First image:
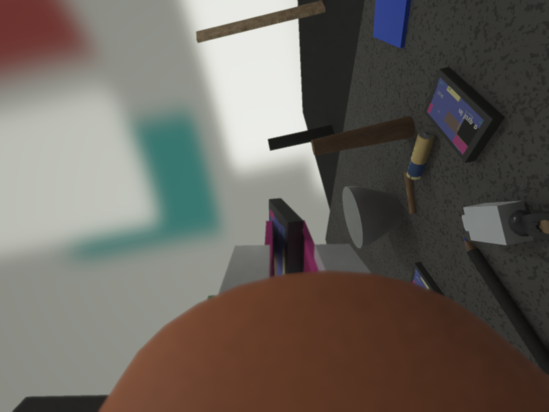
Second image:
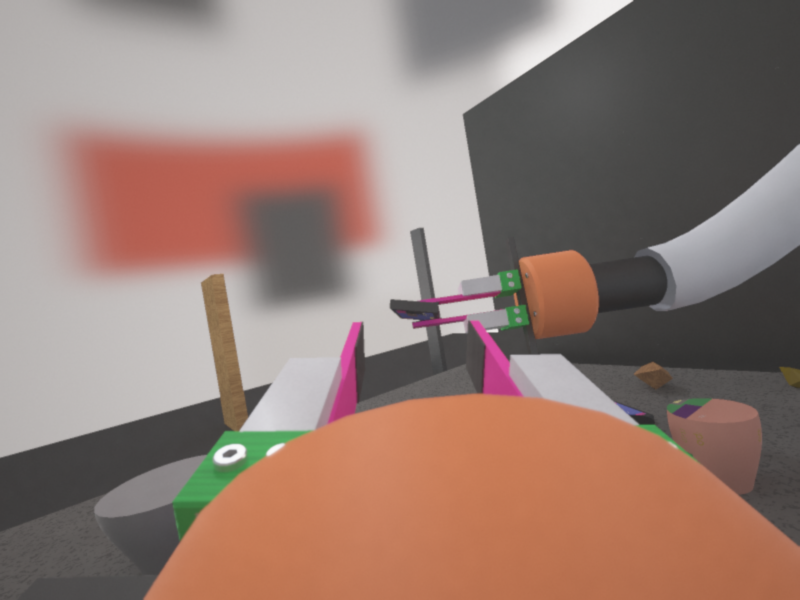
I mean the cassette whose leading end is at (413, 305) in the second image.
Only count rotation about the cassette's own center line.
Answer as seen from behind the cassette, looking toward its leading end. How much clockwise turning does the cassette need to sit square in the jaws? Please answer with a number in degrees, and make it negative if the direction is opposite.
14
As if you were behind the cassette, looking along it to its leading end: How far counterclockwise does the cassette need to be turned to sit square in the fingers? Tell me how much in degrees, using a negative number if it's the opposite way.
-14
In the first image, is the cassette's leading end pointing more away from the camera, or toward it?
Away
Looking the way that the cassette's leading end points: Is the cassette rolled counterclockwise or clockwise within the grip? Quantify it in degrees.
14 deg counterclockwise
